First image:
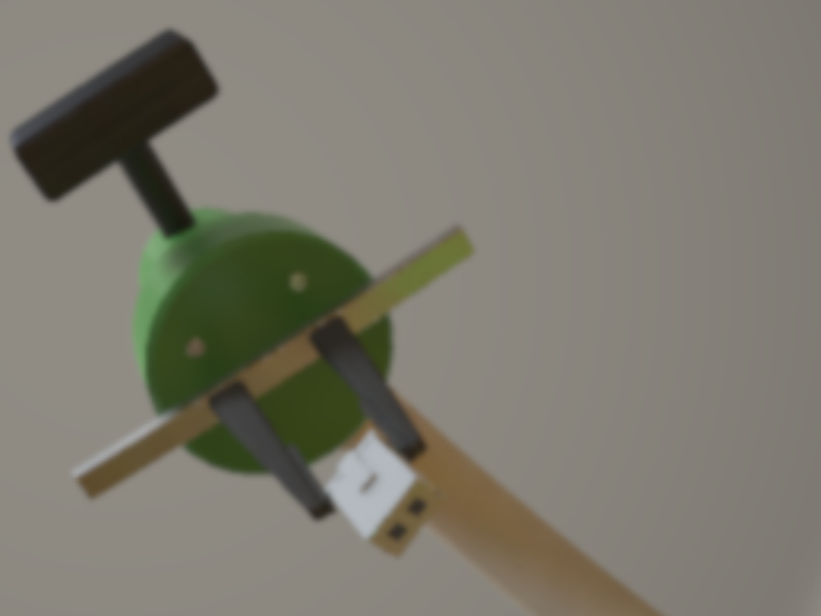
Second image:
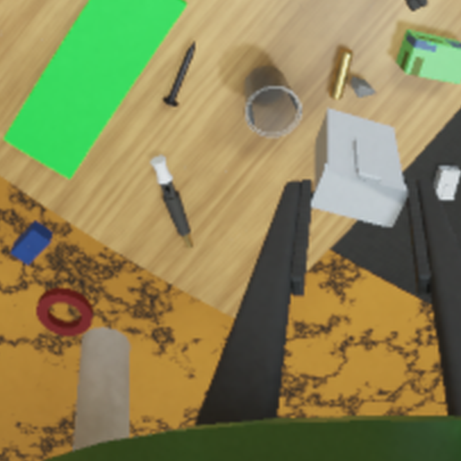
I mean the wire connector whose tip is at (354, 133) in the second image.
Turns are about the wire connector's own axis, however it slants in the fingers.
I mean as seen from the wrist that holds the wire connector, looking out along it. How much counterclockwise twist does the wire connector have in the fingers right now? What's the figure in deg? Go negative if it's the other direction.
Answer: -20.6

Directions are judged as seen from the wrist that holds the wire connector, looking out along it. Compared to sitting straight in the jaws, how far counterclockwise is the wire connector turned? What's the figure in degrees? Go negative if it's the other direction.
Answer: -20.6

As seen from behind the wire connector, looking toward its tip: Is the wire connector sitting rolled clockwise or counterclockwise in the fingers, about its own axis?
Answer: Clockwise

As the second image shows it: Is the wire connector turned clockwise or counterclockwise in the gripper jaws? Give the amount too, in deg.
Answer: 20.6° clockwise
